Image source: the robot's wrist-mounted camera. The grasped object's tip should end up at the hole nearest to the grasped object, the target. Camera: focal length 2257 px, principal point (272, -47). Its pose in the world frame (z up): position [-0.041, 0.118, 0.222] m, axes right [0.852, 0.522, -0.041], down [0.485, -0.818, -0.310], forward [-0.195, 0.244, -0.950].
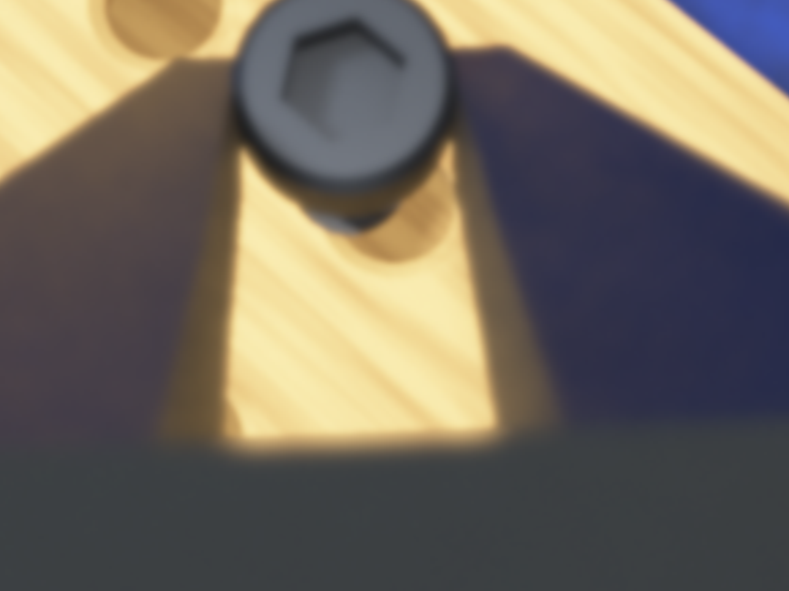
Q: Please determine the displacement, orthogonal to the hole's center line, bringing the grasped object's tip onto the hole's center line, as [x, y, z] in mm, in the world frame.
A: [2.1, 4.3, 0.0]

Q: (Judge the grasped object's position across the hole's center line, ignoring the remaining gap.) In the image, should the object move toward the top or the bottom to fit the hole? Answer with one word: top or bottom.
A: top

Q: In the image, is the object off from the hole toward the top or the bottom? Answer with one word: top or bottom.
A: bottom

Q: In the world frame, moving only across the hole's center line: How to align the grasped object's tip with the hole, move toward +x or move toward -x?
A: +x

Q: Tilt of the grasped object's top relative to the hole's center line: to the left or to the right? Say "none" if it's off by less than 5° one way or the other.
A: none

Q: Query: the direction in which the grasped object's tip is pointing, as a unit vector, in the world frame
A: [0.00, 0.00, -1.00]
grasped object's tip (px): (347, 177)
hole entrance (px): (394, 199)
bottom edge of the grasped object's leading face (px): (348, 236)
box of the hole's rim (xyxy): [332, 138, 456, 260]
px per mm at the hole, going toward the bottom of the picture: 11.0

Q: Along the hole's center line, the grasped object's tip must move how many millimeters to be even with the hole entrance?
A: Can't tell exactly from nearly end-on: roughly 15 to 36 mm. A side view would settle it.
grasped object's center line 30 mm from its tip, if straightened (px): (343, 81)
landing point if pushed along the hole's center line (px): (350, 228)
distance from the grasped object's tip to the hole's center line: 4.7 mm
